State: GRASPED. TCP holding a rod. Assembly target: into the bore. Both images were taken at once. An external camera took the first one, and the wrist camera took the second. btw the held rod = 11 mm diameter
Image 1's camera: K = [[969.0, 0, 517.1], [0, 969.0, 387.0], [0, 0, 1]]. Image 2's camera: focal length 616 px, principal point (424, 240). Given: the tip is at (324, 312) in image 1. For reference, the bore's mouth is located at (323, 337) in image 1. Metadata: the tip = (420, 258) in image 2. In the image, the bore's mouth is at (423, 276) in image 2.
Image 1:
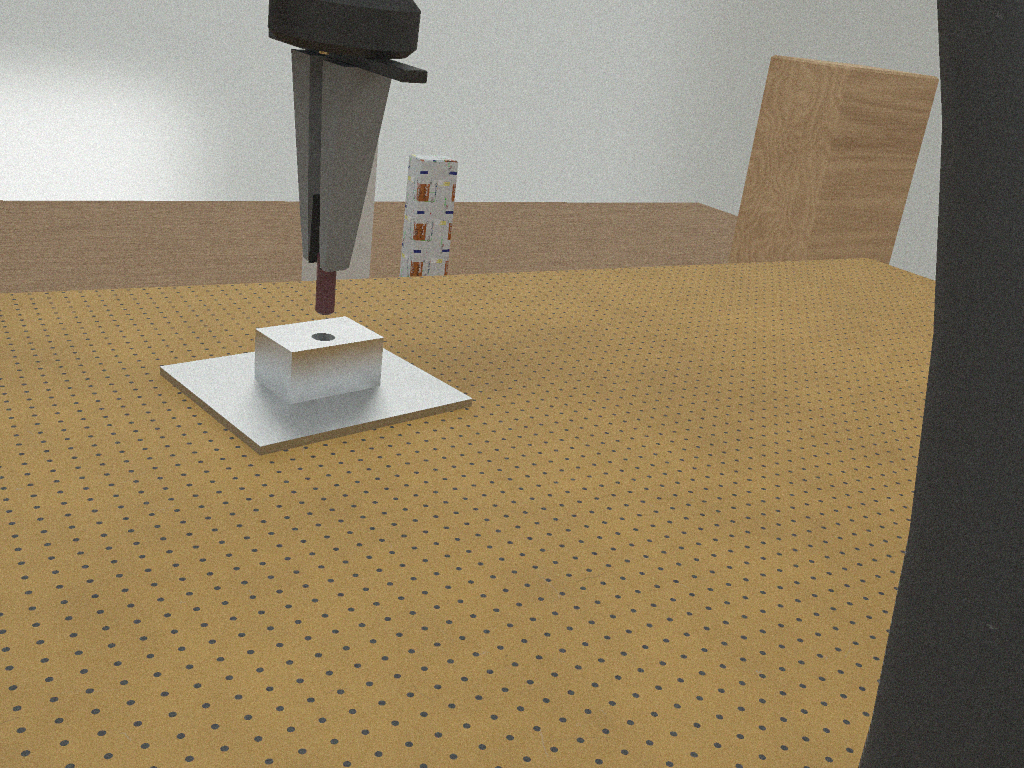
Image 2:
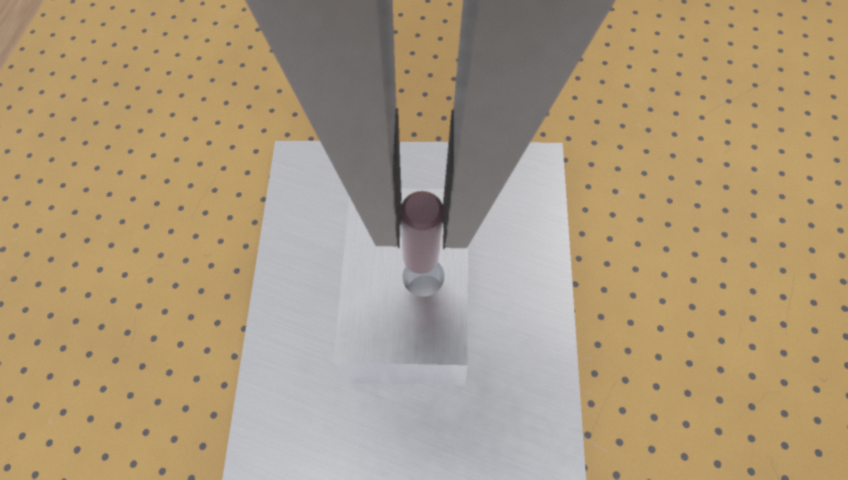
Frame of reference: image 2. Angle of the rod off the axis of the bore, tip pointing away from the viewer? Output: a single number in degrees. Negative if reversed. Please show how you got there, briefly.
If it were straight, the rod would be seen about 23° from end-on
It's seen about 20° from end-on
Its top leans 23 - 20 = 3° toward the viewer, so its tip points away from the viewer
Answer: 3
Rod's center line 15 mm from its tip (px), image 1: (325, 287)
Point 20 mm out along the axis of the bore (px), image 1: (325, 304)
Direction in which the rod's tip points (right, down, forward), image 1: [-0.13, 0.89, 0.43]
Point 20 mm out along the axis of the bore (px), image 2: (420, 252)
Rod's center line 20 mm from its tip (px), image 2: (421, 232)
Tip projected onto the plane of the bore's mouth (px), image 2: (422, 275)
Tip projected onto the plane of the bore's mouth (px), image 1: (323, 336)
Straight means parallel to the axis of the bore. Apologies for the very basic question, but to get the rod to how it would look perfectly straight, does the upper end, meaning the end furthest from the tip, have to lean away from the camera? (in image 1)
Yes
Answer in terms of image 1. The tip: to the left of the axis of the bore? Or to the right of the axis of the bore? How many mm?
0.0 mm
